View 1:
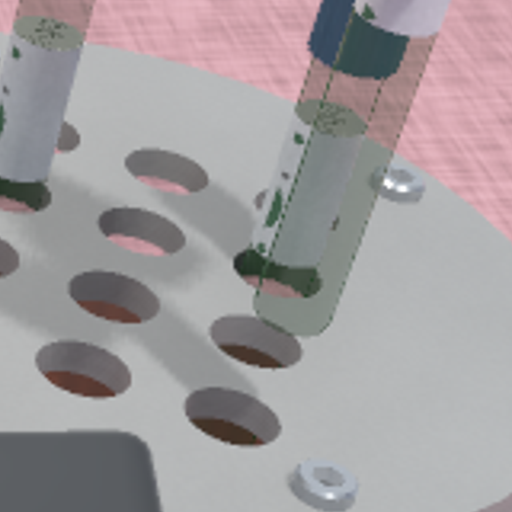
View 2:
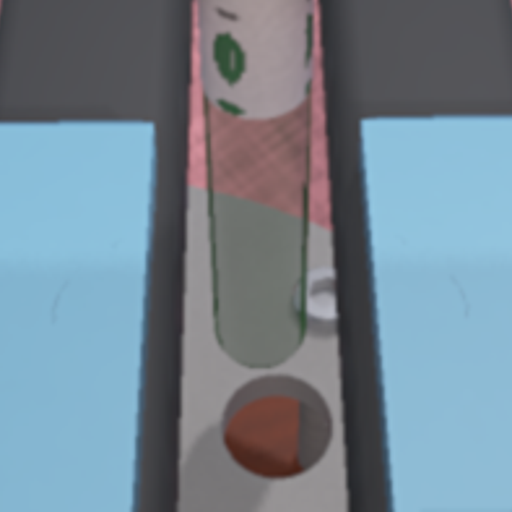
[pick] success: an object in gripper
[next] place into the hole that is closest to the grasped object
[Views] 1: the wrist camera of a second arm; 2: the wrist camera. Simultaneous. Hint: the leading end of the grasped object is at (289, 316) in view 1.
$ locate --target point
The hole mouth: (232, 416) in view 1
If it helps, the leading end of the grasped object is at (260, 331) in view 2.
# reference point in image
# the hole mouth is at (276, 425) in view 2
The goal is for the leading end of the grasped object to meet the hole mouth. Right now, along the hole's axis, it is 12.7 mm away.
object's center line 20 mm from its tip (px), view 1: (352, 141)
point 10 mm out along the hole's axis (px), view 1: (260, 336)
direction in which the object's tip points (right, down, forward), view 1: [-0.17, 0.77, 0.62]
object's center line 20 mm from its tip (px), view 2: (258, 189)
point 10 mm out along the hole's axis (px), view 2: (276, 366)
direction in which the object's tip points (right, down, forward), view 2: [0.01, 0.75, 0.66]
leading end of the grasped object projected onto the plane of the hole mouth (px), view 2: (261, 407)
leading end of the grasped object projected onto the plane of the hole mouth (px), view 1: (253, 418)
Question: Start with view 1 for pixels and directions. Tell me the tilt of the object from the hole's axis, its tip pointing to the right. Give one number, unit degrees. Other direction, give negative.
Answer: 0
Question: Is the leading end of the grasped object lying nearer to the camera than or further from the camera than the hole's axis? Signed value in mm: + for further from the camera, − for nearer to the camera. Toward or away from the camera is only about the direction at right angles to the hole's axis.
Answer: 0.9
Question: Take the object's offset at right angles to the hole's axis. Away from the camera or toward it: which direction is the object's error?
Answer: Away from the camera.
